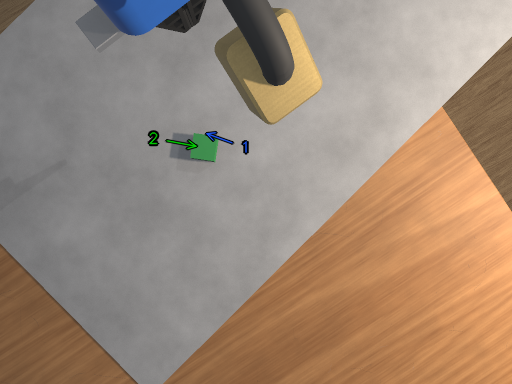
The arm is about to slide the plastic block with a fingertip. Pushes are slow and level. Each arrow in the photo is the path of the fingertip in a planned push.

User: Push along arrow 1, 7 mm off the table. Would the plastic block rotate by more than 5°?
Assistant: Yes
